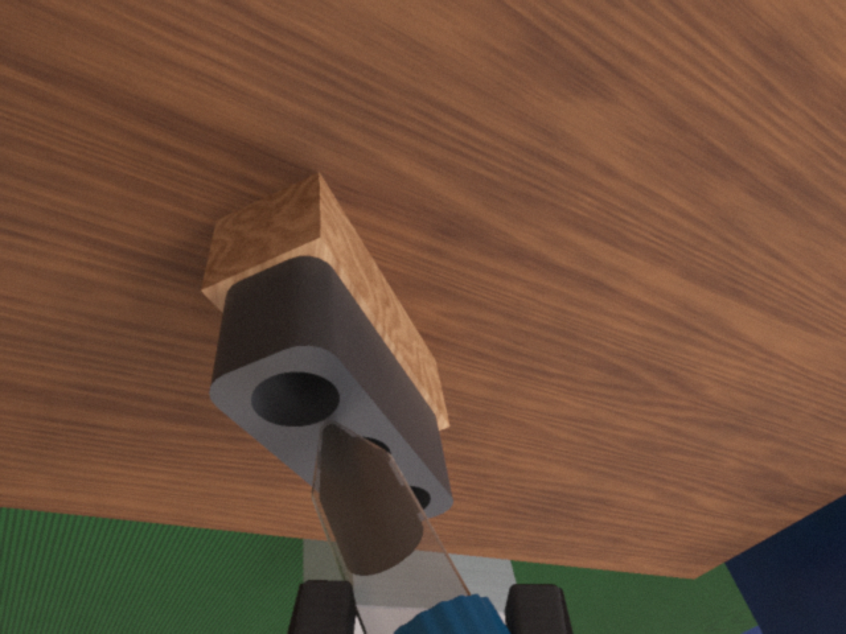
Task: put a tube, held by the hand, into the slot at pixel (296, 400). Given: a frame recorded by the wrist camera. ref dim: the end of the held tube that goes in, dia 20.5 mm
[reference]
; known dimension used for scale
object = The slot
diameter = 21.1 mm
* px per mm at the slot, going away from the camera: 2.6
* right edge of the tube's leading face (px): (339, 426)
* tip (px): (329, 428)
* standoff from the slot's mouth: 2 mm
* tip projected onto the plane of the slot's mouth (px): (329, 422)

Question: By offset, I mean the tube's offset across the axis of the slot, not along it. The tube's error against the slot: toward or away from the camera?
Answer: Away

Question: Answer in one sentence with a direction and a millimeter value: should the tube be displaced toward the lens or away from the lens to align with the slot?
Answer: It should be displaced 9 mm toward the lens.
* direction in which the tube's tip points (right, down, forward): [-0.44, -0.52, 0.73]

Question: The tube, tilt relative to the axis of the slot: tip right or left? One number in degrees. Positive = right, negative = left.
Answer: -17

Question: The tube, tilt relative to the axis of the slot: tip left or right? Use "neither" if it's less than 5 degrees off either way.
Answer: left

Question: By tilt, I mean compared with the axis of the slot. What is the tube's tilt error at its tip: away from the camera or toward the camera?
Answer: The tip is off by 10° away from the camera.
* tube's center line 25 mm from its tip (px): (365, 503)
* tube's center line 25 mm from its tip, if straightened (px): (332, 520)
